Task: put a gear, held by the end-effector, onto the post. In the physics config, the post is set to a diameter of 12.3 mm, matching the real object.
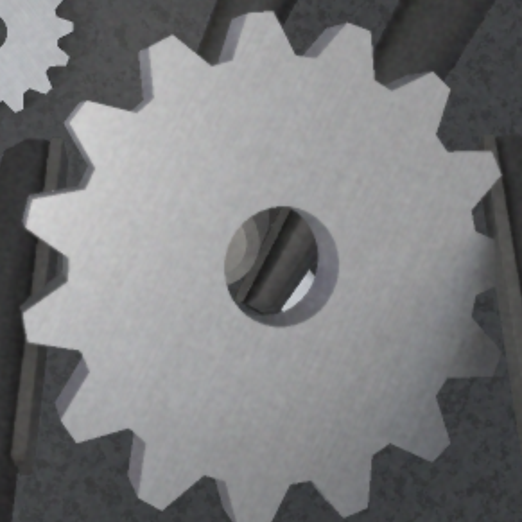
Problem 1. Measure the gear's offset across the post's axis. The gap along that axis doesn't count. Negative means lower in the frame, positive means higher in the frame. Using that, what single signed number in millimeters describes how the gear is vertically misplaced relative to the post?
+1.2 mm

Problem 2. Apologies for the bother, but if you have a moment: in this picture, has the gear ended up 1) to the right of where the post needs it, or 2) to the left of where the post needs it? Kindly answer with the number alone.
1

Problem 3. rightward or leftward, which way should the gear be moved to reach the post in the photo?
leftward

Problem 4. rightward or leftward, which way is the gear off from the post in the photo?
rightward

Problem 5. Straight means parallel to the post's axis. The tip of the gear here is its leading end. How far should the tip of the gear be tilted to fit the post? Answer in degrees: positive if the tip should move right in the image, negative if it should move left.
+17°

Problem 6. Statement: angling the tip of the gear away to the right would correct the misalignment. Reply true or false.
true
